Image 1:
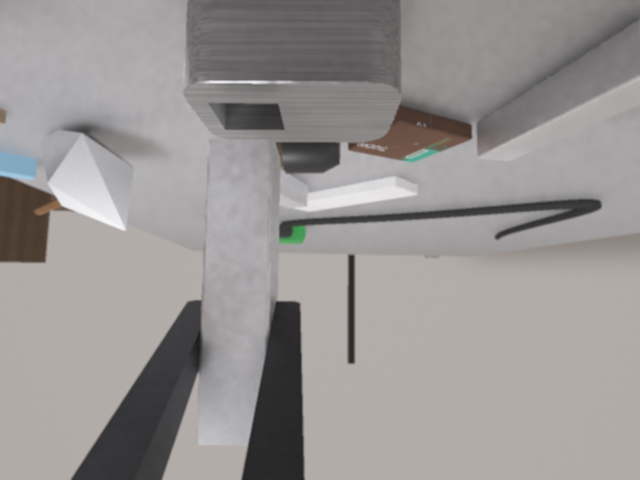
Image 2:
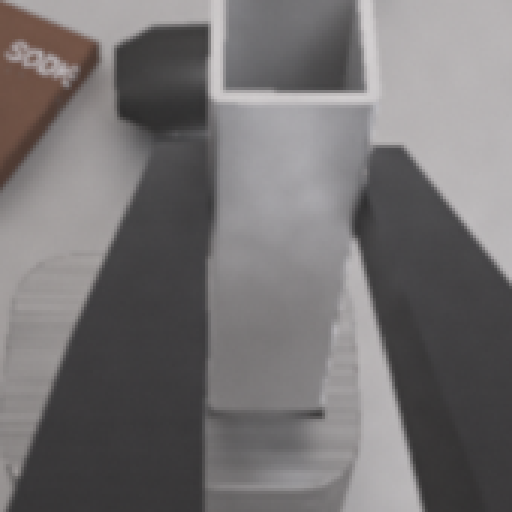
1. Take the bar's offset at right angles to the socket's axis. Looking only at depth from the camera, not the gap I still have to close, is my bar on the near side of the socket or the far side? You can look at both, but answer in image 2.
It's on the near side.
